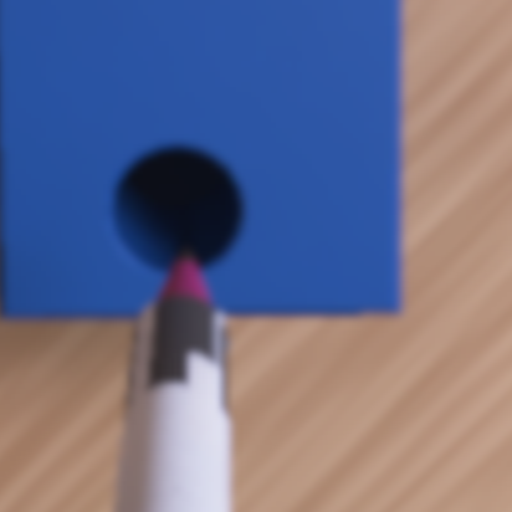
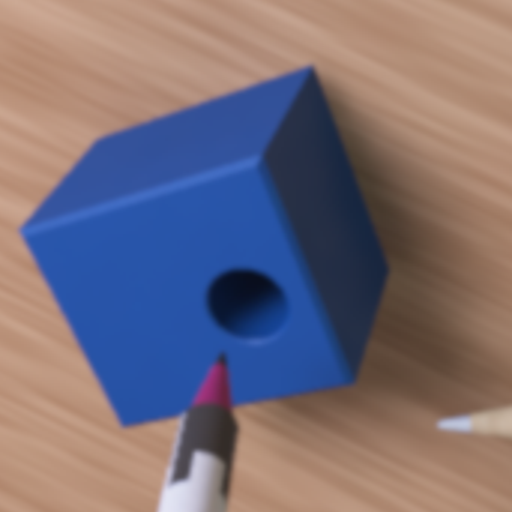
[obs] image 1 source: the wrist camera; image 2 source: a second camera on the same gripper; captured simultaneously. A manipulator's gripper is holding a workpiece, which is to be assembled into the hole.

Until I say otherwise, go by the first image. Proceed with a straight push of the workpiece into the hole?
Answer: No. Tilt the workpiece's back end 2.3° right and 8.9° toward the top of the picture, pivoting on its leading end. Then guide it straight in.
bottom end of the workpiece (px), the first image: (186, 253)
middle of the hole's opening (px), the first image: (175, 211)
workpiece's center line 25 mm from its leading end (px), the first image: (179, 357)
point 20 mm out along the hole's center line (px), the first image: (177, 254)
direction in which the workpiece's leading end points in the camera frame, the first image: [0.04, -0.29, 0.95]
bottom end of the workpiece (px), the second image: (223, 354)
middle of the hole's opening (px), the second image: (247, 306)
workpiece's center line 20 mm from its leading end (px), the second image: (209, 424)
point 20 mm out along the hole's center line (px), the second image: (218, 367)
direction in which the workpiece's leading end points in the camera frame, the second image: [0.17, -0.57, 0.81]
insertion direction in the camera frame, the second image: [0.33, -0.57, 0.76]
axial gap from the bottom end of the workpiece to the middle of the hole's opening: 17 mm
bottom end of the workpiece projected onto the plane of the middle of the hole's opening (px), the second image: (248, 301)
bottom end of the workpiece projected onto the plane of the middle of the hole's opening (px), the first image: (184, 216)
